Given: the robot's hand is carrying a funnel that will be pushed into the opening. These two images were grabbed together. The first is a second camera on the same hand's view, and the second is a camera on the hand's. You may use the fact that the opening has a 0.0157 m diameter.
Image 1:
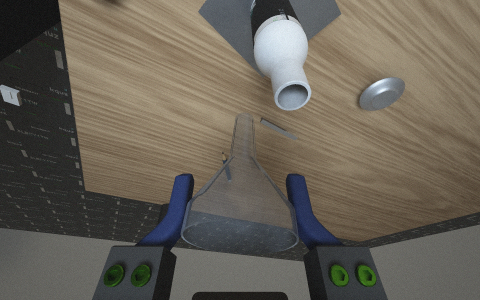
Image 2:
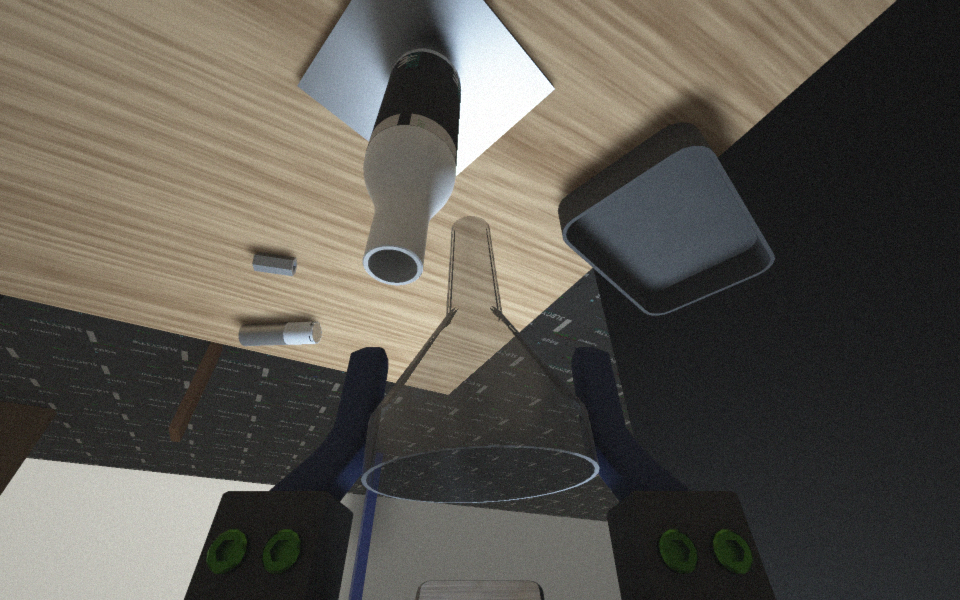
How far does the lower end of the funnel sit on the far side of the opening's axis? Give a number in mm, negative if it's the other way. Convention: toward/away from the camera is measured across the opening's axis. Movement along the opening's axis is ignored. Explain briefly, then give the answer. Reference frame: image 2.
Image 2: tip at [470, 230], opening at [392, 266]
Image 1: tip at [244, 119], opening at [292, 97]
Let g be the gap along the axis, d the offset away from image 2's camera, and s the offset to the right in image 2
s ≈ 21.9 mm
In image 2 it looks -14.4 mm out along the axis: 0.75 g + 0.66 d - 0.07 s = -14.4
In image 1 it looks 3.8 mm out along the axis: 0.63 g - 0.65 d - 0.43 s = 3.8
Solving: g = 0.4 mm, d = -19.9 mm
=> -19.9

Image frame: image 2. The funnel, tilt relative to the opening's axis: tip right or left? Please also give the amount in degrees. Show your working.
Tip at [470, 230]
50 mm back along its center line: [477, 395]
If it were straight, that would be at [467, 393]
The difference has a component of 11.1 px right
At about 4.72 px/mm, that's 11.1 / 4.72 = 2.4 mm
Its back end leans asin(2.4 / 50) = 3° that way, so its tip points left
=> 3° left
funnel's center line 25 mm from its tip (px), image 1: [243, 153]
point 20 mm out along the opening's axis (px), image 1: [299, 123]
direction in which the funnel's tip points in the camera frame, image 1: [0.04, -0.77, 0.64]
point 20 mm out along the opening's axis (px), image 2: [383, 318]
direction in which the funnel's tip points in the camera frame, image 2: [-0.04, -0.80, 0.60]
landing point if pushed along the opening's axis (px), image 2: [470, 229]
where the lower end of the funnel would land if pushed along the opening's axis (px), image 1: [244, 119]
